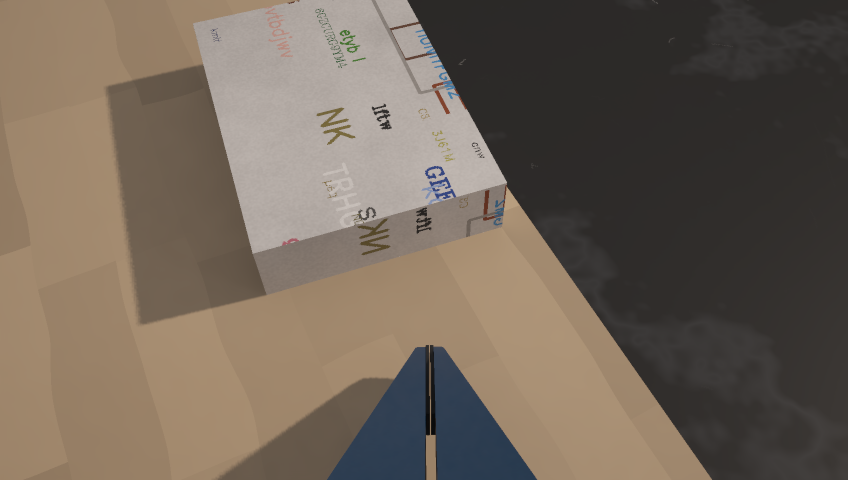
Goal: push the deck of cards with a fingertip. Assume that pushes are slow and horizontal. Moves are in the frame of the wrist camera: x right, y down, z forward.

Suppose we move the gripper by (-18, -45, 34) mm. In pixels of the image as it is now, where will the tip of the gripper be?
(363, 169)

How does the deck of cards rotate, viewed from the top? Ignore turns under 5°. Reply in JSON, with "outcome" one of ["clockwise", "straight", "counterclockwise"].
{"outcome": "straight"}
